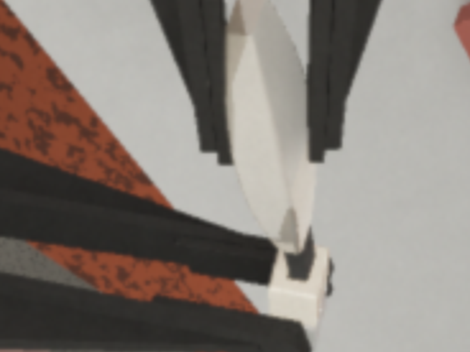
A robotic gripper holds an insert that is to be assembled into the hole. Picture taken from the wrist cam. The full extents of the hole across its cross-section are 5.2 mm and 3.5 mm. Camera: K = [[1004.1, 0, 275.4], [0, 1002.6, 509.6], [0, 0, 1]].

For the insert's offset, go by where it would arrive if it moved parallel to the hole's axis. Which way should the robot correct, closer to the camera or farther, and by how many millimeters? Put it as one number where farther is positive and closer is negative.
+3.4 mm

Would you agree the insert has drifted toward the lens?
Yes

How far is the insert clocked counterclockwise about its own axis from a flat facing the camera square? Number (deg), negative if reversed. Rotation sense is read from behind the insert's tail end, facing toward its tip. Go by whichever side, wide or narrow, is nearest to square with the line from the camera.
-26
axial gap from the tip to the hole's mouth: 5.8 mm
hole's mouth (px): (299, 267)

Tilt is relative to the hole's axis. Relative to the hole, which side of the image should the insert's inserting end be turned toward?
Left
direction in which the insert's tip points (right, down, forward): [0.15, 0.33, 0.93]
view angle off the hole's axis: 30°

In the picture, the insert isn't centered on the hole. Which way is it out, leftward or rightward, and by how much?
Rightward, 0.7 mm
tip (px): (303, 267)
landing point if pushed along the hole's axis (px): (302, 285)

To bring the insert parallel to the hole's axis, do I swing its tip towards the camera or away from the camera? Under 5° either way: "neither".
neither

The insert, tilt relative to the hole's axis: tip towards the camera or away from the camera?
towards
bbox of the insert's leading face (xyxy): [289, 253, 316, 281]

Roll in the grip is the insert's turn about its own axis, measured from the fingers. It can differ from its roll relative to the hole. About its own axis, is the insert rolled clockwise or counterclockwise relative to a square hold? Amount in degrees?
clockwise, 17°
